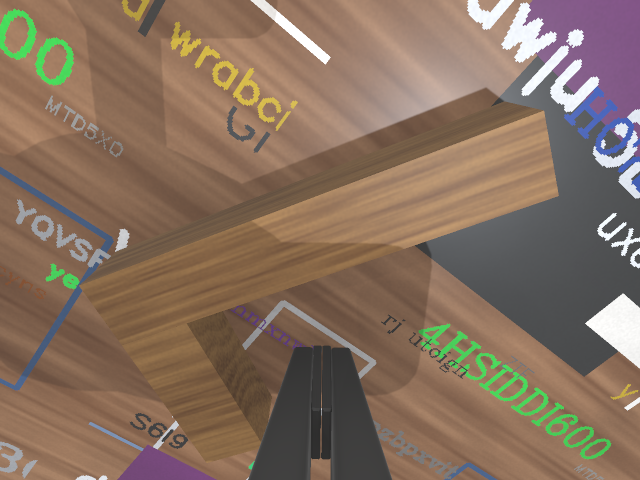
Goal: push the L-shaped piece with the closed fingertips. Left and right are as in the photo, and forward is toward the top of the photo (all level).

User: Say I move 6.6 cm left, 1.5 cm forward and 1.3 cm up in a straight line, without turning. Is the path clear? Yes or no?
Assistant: No
